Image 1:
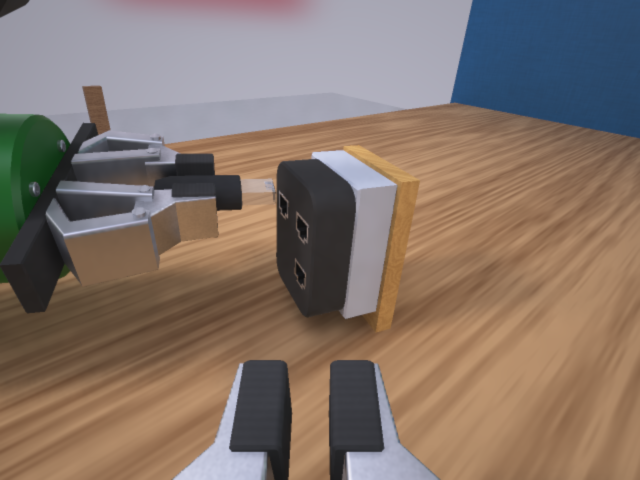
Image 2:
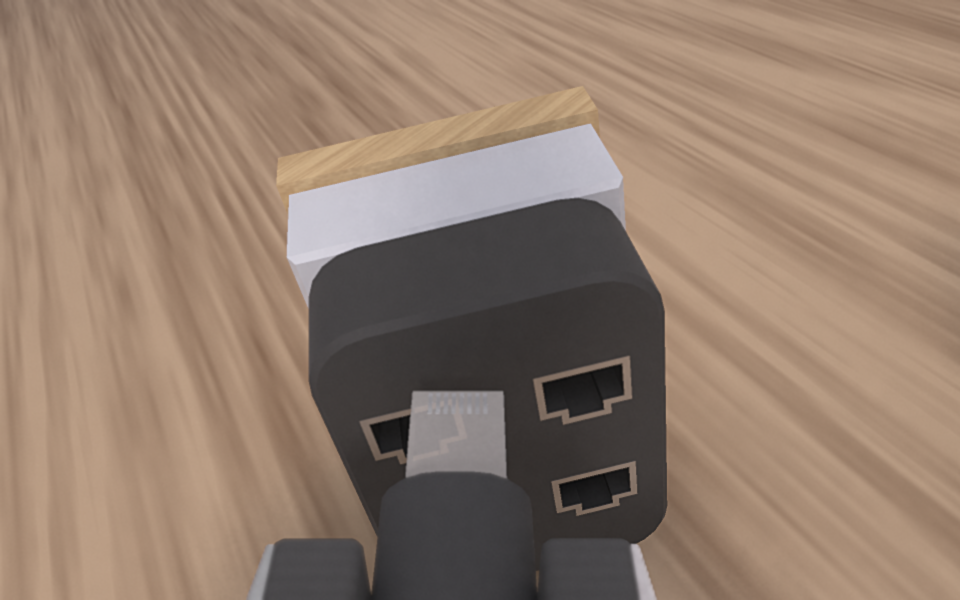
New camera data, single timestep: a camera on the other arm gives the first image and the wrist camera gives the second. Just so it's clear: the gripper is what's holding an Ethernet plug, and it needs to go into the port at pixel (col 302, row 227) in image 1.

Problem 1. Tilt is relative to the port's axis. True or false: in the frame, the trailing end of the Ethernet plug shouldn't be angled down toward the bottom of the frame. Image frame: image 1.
False
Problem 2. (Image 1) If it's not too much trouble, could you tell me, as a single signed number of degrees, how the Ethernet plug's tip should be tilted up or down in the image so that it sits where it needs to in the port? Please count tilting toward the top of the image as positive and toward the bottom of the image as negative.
+5°
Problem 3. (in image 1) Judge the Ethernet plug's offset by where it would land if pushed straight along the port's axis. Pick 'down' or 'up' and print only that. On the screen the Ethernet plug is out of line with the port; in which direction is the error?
up
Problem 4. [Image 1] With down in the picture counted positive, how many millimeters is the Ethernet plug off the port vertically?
-17.7 mm
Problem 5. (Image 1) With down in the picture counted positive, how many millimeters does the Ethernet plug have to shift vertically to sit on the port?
17.7 mm
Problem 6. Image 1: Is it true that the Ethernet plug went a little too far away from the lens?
Yes
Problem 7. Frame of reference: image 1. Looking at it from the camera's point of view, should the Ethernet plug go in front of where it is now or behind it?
front
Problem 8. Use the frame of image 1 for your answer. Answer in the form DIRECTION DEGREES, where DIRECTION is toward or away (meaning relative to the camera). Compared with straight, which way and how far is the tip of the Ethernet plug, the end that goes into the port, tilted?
toward 8
